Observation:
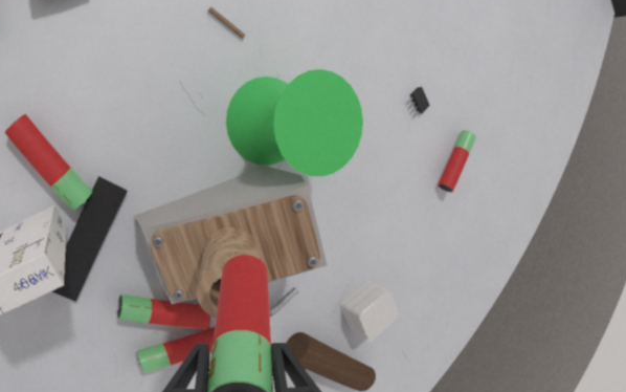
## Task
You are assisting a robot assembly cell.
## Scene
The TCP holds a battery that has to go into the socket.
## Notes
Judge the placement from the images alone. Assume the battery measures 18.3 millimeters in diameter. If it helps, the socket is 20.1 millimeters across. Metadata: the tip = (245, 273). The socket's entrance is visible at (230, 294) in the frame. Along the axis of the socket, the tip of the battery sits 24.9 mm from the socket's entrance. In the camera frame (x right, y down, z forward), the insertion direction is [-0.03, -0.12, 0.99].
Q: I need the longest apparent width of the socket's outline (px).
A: 42 px

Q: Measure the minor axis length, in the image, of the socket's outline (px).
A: 34 px

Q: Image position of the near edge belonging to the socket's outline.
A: (230, 277)

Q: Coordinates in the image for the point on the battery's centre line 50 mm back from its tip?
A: (241, 363)

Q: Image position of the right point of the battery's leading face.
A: (267, 273)

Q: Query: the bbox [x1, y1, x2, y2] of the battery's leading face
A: [222, 254, 267, 290]

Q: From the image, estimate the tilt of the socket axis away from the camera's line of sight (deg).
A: 32°

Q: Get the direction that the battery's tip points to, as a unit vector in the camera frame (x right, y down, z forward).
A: [0.01, -0.22, 0.98]

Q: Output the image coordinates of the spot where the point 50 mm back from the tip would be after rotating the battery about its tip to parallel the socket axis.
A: (248, 352)

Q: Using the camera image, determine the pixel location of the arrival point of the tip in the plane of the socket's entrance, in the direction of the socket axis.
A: (243, 247)

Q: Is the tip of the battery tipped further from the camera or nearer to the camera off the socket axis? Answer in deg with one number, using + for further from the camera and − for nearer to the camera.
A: -5

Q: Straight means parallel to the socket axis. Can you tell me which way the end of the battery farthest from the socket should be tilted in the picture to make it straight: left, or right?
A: Right

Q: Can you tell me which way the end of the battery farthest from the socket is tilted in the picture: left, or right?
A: Left

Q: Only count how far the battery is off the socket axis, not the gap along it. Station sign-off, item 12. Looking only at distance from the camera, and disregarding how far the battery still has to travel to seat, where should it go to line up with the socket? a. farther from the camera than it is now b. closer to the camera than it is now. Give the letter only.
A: a
